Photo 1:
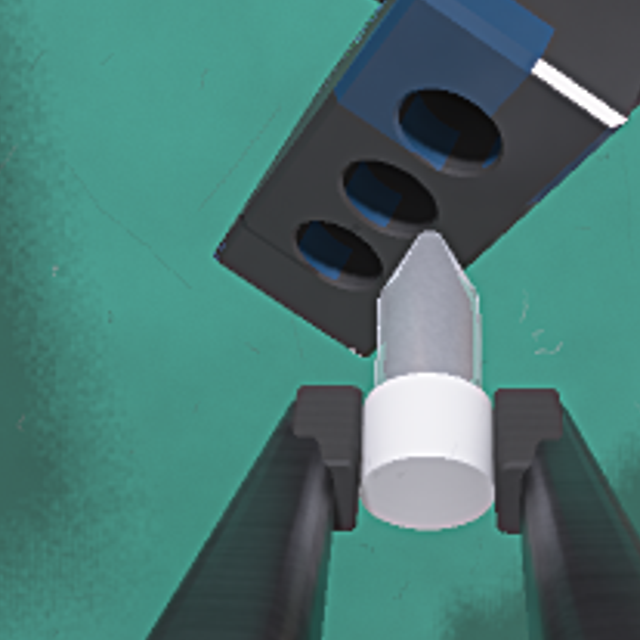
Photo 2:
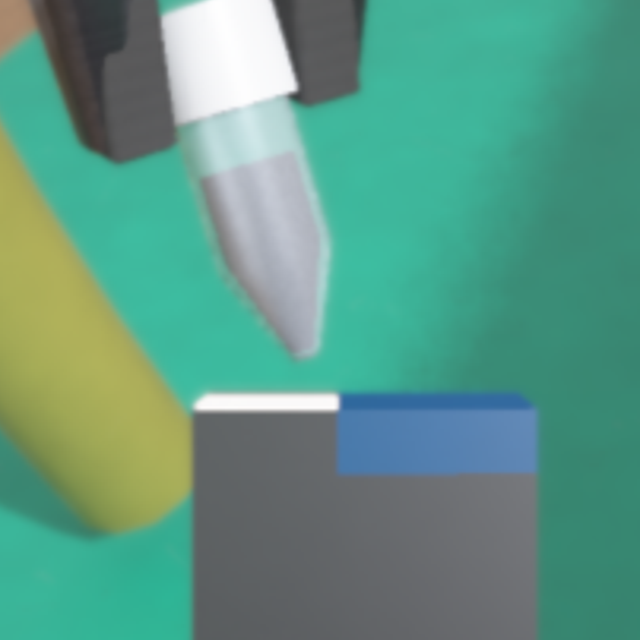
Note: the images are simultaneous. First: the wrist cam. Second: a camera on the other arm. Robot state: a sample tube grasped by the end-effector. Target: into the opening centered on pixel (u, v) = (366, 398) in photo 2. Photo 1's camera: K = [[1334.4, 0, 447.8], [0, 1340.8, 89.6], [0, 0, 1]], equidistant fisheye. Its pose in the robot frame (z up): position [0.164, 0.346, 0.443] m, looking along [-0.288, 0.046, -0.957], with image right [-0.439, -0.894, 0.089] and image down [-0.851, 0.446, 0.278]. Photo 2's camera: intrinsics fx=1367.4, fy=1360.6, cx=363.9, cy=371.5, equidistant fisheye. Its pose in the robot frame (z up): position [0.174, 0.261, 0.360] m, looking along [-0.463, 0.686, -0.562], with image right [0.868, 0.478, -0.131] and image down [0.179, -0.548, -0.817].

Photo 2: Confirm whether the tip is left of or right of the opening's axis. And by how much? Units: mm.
left, 6.7 mm
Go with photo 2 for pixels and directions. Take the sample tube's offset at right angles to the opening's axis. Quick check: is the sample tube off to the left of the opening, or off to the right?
It's off to the left.
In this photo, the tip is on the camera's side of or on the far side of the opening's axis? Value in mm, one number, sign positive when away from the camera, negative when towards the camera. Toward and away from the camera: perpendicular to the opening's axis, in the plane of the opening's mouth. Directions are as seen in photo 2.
+14.2
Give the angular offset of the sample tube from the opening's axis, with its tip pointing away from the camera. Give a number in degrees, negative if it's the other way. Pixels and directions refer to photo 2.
+14
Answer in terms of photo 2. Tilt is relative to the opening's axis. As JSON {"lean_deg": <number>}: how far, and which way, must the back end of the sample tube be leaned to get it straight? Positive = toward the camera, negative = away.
{"lean_deg": -14}
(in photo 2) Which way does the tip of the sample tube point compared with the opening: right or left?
Right
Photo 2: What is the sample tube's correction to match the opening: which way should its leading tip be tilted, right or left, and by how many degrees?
Left, 17 degrees
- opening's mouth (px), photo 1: (447, 133)
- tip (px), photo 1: (430, 239)
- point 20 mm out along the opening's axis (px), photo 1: (387, 245)
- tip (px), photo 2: (304, 356)
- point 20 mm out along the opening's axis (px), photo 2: (366, 208)
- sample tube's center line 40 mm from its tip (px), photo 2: (202, 19)
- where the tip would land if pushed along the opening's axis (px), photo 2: (304, 402)
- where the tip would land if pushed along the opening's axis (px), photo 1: (444, 211)
